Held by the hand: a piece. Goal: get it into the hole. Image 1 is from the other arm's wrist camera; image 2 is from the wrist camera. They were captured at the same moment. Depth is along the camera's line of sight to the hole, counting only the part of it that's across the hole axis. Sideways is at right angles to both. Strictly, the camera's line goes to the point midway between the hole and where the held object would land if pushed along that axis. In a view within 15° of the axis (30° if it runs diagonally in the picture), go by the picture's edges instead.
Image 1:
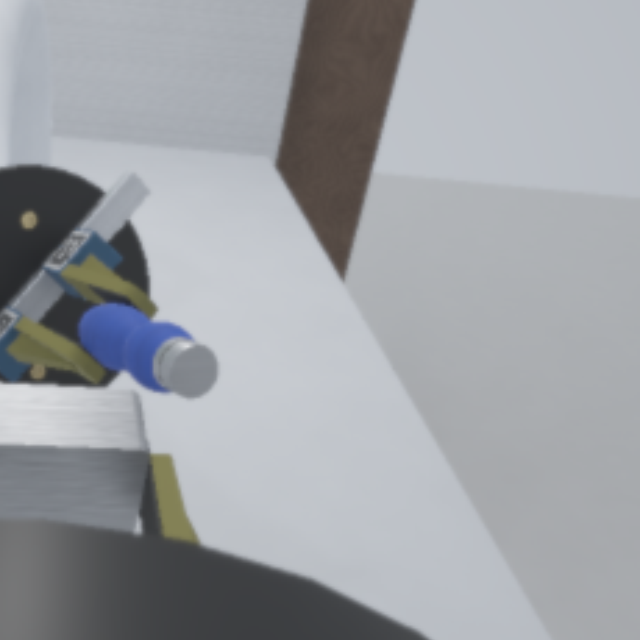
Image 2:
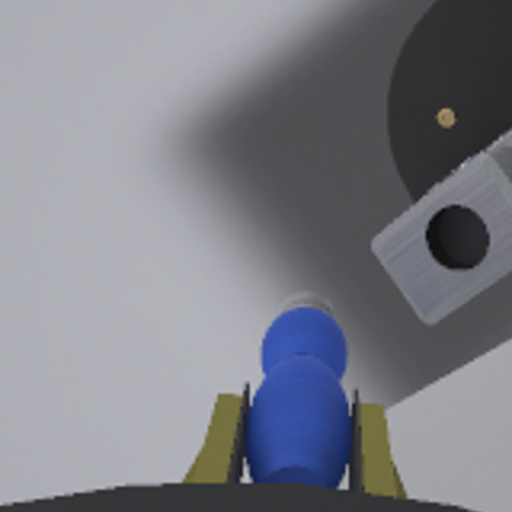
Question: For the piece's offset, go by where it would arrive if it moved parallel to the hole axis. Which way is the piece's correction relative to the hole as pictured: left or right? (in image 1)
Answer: Left
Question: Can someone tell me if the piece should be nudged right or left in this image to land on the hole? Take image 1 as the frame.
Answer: It should be nudged left.
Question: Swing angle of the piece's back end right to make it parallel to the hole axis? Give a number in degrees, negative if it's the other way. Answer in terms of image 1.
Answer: +21
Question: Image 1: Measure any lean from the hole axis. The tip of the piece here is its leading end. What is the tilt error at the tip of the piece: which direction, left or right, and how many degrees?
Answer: Right, 21°
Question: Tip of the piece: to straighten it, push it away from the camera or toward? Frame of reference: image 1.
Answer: Away
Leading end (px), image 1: (195, 372)
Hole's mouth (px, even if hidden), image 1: (41, 420)
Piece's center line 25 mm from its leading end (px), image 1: (139, 346)
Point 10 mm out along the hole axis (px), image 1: (42, 384)
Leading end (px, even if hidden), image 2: (306, 317)
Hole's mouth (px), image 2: (456, 238)
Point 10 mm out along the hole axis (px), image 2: (435, 249)
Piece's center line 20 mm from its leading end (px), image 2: (303, 371)
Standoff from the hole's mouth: 11 mm
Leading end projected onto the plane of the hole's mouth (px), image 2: (335, 302)
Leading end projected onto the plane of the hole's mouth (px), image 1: (205, 411)
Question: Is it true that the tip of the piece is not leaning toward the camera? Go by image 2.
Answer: Yes
